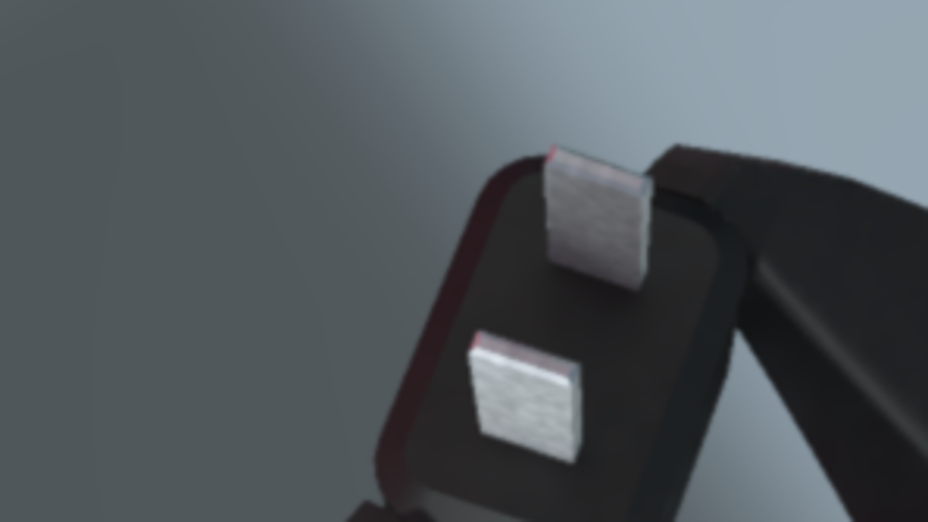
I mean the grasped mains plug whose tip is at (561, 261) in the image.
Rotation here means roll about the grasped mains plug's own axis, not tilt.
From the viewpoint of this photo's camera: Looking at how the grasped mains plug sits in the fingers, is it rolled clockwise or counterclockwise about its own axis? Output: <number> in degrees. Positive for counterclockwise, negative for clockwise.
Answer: 18
